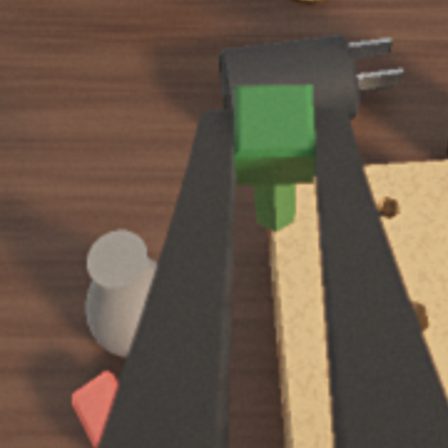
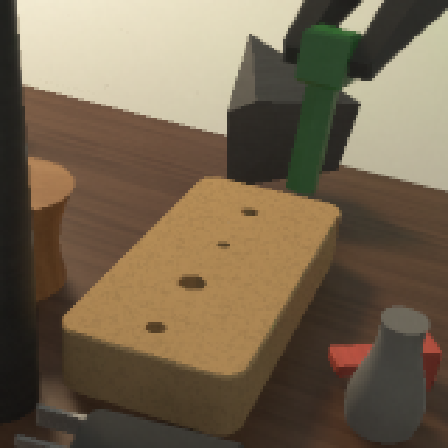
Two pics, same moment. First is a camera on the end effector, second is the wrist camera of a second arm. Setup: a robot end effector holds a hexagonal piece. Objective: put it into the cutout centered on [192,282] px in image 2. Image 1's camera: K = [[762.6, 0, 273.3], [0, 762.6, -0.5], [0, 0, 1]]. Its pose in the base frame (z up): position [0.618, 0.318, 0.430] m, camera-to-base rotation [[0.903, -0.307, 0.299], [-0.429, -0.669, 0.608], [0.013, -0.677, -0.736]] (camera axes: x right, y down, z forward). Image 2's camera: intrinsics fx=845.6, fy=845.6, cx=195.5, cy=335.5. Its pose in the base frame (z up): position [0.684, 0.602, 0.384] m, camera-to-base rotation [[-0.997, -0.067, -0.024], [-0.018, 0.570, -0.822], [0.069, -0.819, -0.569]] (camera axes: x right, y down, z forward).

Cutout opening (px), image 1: (409,317)
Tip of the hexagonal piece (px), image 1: (275,211)
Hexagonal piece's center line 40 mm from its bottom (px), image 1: (273,124)
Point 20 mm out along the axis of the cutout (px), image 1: (422,284)
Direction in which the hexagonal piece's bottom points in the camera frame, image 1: [0.01, 0.58, 0.82]
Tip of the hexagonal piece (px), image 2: (301,189)
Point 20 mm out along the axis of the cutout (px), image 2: (196,228)
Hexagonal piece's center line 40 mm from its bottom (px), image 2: (332,41)
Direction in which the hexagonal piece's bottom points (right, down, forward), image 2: [-0.15, 0.87, 0.48]
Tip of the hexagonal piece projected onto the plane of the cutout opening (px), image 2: (281,320)
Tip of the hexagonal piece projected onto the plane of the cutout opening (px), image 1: (272,295)
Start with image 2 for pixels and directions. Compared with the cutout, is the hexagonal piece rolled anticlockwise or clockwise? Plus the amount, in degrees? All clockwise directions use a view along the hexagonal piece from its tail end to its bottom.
Clockwise, 3.7 deg
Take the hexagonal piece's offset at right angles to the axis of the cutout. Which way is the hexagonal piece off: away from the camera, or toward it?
toward
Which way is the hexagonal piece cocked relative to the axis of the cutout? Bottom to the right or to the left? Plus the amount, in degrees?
Left, 3.8 deg
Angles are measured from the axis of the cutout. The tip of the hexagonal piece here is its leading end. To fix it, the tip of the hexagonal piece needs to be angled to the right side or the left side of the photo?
It needs to be angled to the right side.
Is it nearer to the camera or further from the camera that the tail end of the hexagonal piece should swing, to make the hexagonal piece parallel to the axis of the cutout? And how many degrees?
Nearer, 6.5 deg
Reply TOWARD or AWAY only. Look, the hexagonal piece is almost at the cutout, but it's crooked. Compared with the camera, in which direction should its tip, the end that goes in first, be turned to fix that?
AWAY
